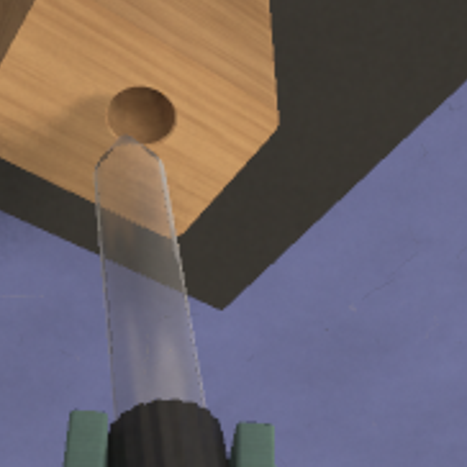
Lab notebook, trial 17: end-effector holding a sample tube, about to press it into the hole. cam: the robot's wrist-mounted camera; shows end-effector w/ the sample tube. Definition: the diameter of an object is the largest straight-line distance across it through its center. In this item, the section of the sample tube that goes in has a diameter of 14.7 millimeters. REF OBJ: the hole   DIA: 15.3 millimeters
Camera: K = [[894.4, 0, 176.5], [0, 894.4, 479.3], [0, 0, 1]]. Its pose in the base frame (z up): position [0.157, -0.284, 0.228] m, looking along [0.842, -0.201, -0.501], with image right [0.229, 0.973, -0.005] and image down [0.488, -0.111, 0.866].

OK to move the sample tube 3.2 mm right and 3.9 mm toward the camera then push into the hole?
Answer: Not yet. That move goes the wrong way. Tilt the sample tube's back end 6 deg left and 9 deg away from the camera, pivoting on its leading end. Shift the sample tube 3.2 mm right and 3.9 mm away from the camera. Then slide it straight in.

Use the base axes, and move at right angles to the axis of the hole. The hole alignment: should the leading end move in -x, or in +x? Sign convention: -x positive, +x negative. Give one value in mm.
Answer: -4.7

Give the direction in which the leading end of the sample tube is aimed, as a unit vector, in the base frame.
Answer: [0.13, -0.14, -0.98]

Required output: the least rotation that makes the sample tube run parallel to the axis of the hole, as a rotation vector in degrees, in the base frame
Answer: [8, 7, 0]

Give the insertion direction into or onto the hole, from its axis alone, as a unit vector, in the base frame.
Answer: [0.00, 0.00, -1.00]

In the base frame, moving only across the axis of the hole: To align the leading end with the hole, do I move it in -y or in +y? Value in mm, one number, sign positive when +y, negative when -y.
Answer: +1.9
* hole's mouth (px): (141, 118)
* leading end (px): (125, 142)
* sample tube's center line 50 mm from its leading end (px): (144, 293)
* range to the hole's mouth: 21.7 cm
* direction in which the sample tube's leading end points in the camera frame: [-0.11, -0.77, 0.63]
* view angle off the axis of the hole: 38 deg
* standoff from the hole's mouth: 13.3 mm
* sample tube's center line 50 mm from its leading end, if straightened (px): (116, 325)
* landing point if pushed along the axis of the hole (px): (127, 101)
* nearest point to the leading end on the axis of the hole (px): (139, 158)
